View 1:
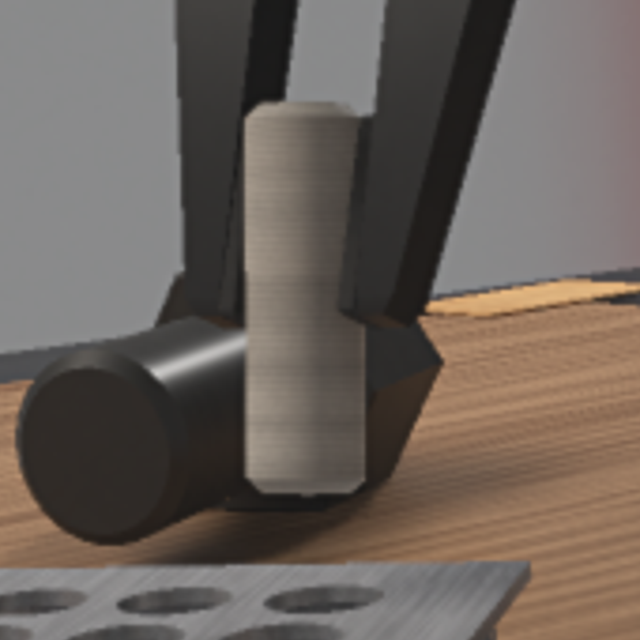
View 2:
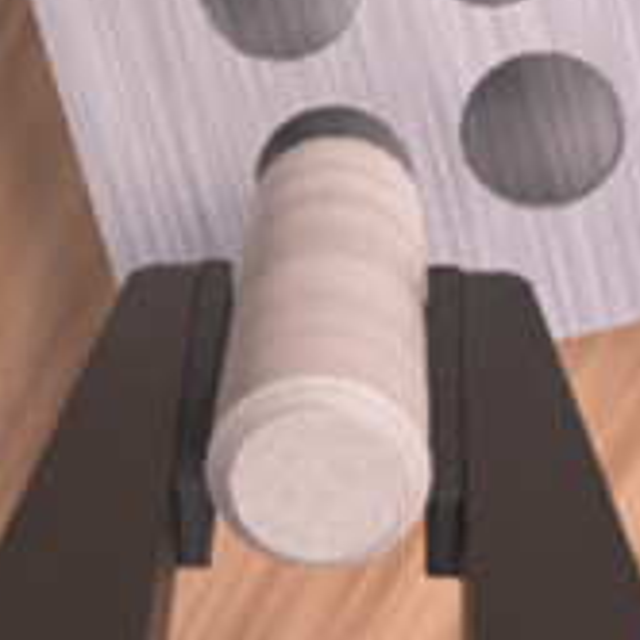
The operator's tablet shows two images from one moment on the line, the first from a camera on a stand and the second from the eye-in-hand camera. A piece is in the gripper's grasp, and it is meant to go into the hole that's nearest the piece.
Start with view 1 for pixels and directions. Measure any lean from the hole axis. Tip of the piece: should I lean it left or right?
Right.

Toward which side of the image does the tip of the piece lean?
Left

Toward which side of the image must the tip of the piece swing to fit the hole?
Right

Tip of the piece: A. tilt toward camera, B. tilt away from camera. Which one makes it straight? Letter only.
B

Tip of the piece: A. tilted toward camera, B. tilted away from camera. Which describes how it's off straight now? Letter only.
A

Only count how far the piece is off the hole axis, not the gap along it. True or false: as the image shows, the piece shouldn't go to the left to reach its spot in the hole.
True

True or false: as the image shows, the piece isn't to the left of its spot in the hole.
False
